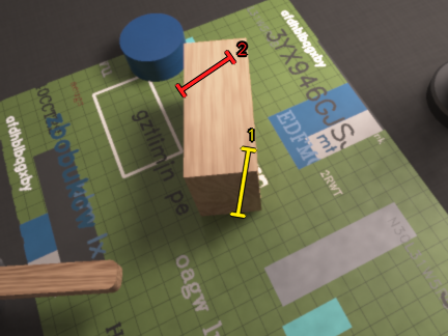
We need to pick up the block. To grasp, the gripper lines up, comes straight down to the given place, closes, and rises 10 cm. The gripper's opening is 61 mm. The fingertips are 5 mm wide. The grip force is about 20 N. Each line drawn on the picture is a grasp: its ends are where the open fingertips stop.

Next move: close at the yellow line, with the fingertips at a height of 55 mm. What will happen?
A finger hits the block on the way in.
